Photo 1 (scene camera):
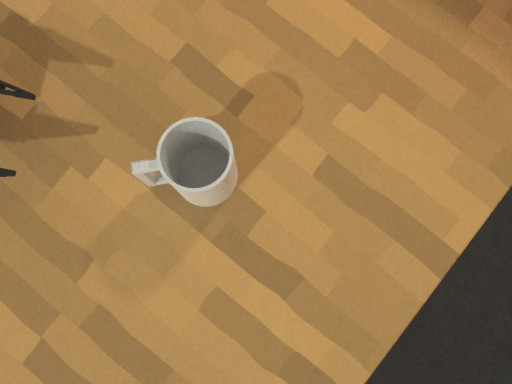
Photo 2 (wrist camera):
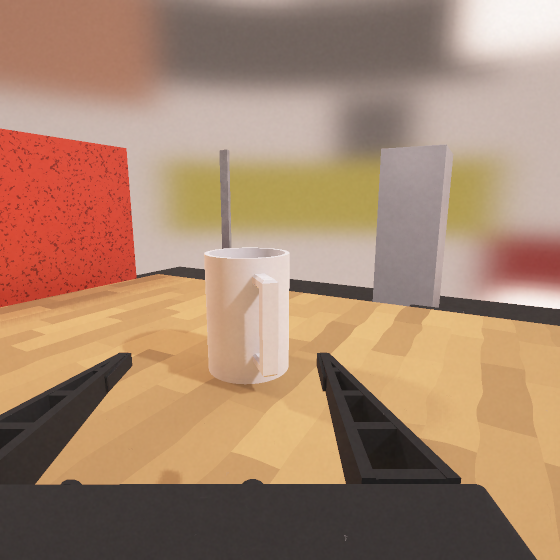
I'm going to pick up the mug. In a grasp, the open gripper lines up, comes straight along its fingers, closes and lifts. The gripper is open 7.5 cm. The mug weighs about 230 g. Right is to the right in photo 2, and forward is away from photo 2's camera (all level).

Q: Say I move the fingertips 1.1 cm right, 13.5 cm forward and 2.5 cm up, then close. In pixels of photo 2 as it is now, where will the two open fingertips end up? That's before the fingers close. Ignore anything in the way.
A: (214, 254) and (314, 254)

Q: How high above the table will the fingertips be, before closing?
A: 10.9 cm

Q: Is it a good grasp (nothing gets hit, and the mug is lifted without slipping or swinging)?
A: No.

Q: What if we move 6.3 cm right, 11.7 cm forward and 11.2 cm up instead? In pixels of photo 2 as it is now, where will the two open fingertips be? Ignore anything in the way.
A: (285, 126) and (398, 127)

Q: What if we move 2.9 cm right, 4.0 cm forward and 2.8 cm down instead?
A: (221, 377) and (363, 377)
